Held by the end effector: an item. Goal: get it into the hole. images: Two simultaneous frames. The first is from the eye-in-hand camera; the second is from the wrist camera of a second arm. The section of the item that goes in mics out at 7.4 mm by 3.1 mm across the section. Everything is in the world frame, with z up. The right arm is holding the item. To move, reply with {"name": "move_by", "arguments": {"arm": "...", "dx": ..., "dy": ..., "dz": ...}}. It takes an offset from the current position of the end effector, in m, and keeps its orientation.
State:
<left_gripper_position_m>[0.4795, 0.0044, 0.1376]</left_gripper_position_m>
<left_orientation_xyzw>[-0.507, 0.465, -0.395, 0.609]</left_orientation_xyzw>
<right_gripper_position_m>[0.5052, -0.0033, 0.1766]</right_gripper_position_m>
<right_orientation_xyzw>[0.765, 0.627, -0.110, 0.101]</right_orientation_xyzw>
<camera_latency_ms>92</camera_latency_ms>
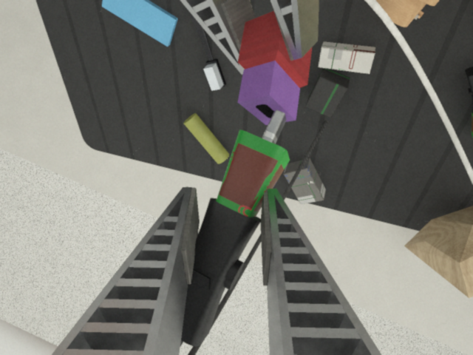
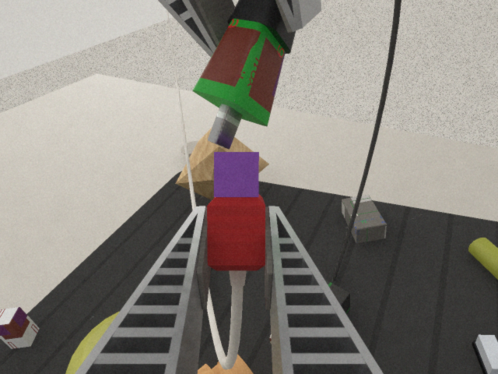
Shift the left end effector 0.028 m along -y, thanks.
{"name": "move_by", "arguments": {"arm": "left", "dx": 0.0000, "dy": -0.0280, "dz": 0.0000}}
